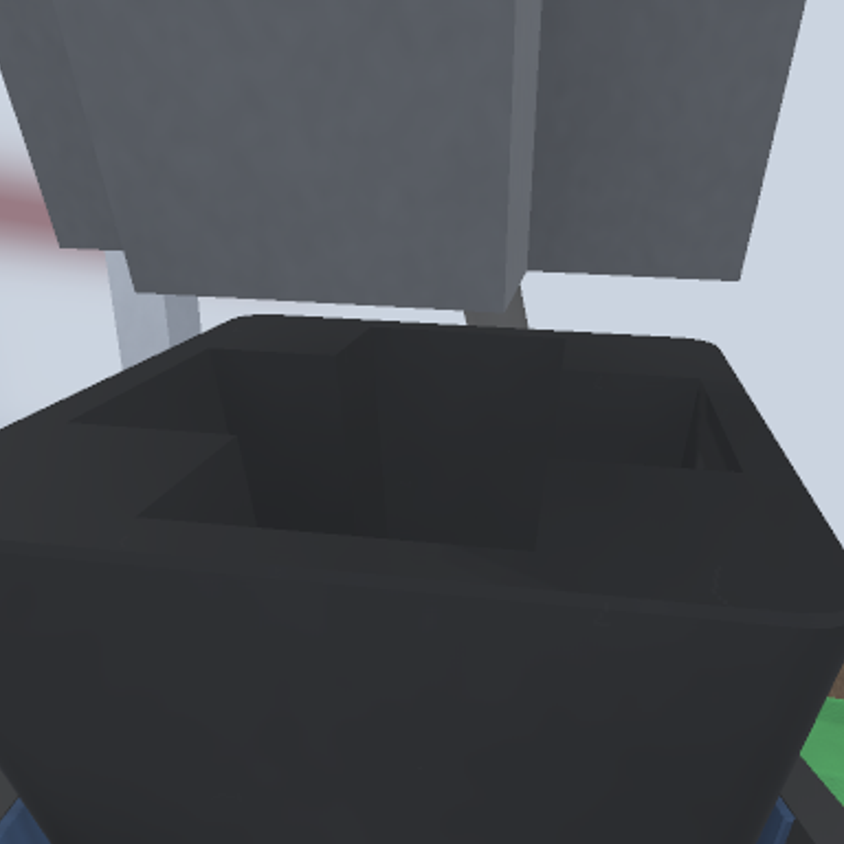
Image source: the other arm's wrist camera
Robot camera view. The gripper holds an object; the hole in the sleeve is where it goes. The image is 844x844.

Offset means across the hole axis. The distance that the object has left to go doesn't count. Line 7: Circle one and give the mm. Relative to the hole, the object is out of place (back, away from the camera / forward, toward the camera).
Back, away from the camera, 1.3 mm
